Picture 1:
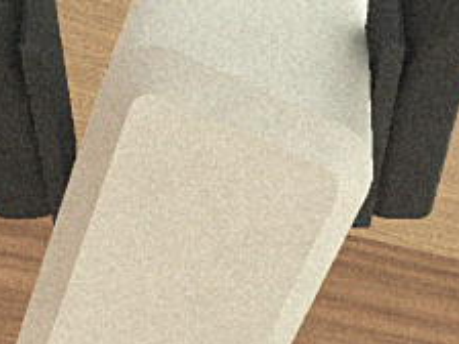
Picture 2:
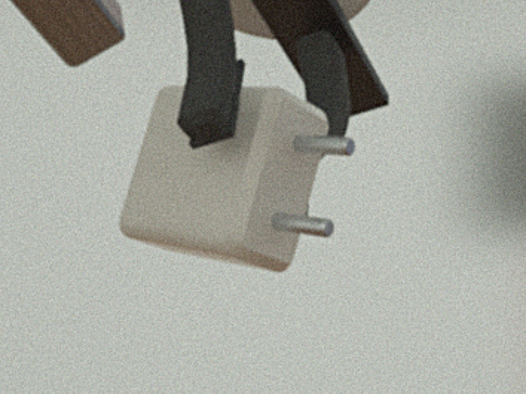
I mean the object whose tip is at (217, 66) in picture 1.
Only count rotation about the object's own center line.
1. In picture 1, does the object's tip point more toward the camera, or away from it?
away

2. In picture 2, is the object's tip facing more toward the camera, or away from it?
toward

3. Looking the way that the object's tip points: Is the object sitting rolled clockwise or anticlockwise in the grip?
clockwise
